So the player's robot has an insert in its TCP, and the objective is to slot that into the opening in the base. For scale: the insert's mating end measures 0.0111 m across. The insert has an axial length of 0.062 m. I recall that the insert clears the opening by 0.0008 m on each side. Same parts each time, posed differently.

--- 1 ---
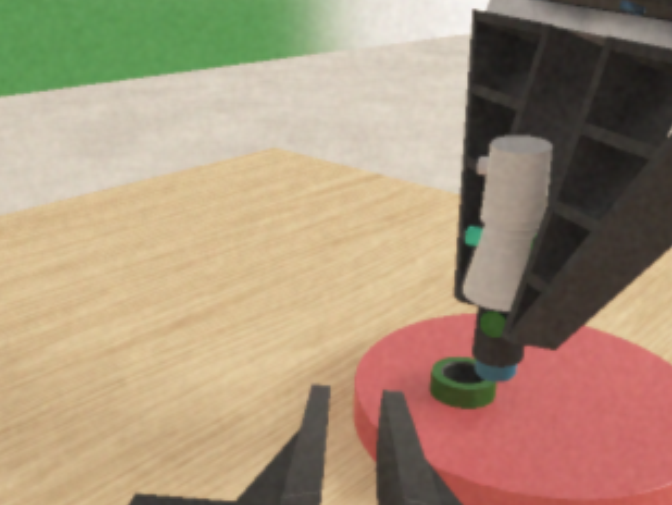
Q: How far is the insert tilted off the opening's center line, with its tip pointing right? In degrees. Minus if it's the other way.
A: 1.7
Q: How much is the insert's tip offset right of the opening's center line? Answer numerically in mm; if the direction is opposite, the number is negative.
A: 8.5
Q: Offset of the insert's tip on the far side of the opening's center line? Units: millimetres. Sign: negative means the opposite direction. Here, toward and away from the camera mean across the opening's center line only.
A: -16.0

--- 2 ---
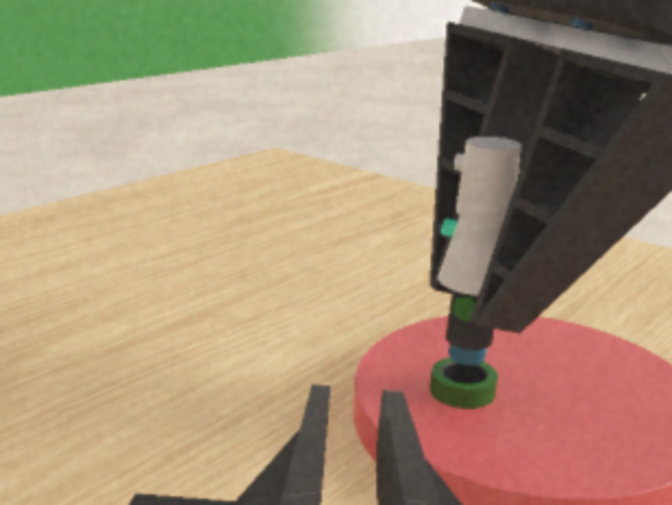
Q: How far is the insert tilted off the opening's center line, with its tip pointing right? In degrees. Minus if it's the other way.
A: 0.0
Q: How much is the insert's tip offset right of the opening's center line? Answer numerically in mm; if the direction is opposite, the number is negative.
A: 0.0
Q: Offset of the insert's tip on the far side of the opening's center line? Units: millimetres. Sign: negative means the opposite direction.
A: 0.0

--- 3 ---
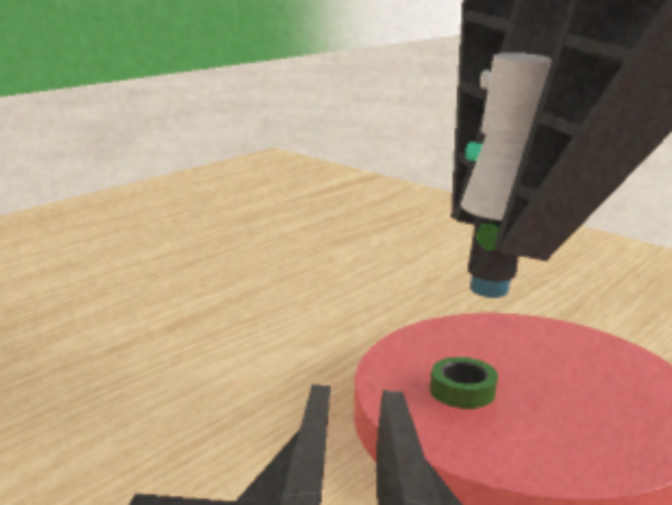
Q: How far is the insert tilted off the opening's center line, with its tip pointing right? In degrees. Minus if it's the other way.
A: -0.4
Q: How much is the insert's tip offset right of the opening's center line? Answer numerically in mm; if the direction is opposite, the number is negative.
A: 3.9
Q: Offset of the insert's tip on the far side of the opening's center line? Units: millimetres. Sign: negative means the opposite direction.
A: 2.3

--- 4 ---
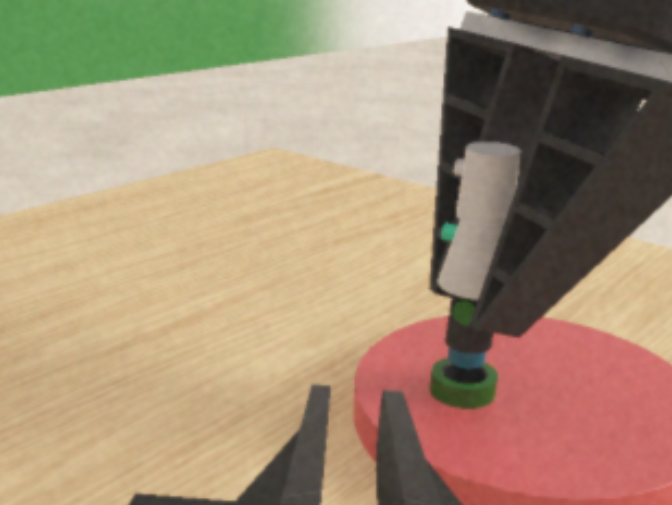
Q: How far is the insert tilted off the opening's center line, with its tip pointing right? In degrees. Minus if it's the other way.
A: -0.1
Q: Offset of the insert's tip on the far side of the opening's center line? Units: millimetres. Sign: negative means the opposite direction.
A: 0.6
